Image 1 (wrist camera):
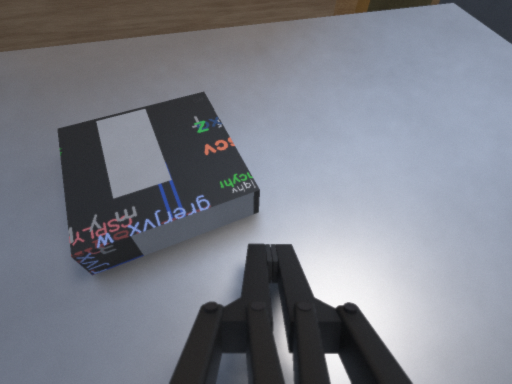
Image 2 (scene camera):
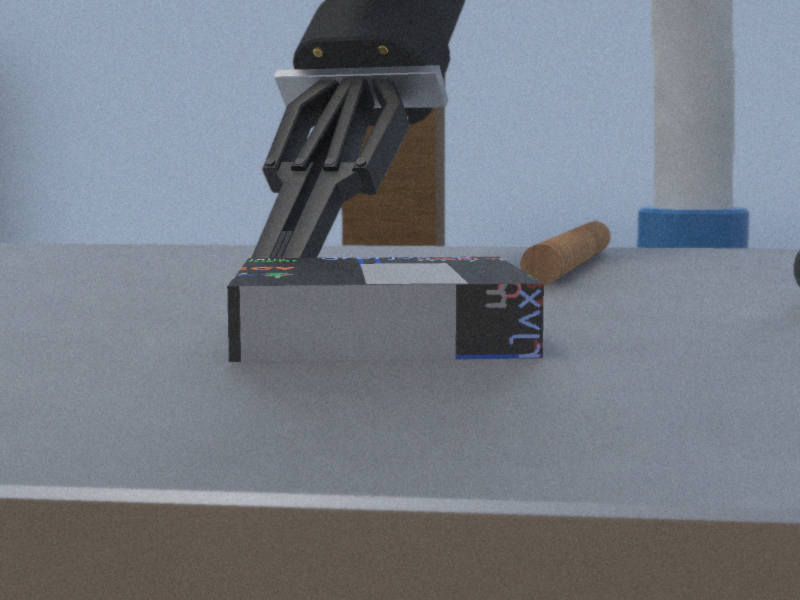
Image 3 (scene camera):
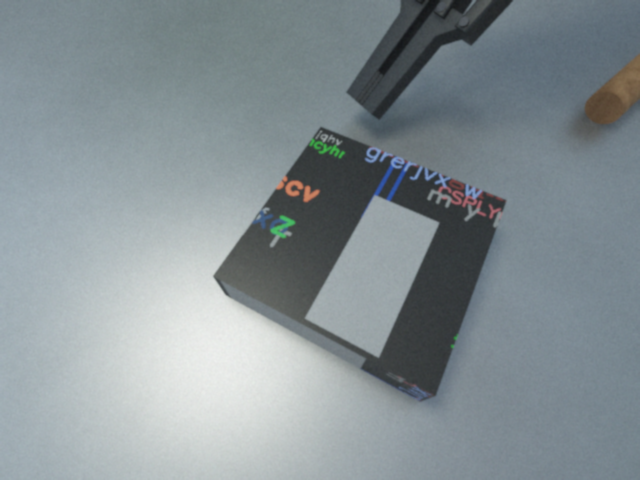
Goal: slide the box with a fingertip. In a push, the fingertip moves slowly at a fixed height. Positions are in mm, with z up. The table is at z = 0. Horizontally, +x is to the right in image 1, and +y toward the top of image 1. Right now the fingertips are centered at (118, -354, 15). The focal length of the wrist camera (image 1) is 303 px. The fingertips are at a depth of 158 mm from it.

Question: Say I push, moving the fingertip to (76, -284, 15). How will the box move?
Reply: It slides, and turns counterclockwise by about 25° (seen from above).

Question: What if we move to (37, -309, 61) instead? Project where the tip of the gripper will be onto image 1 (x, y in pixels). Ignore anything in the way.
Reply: (104, 126)

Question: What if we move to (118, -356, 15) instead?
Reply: (269, 258)
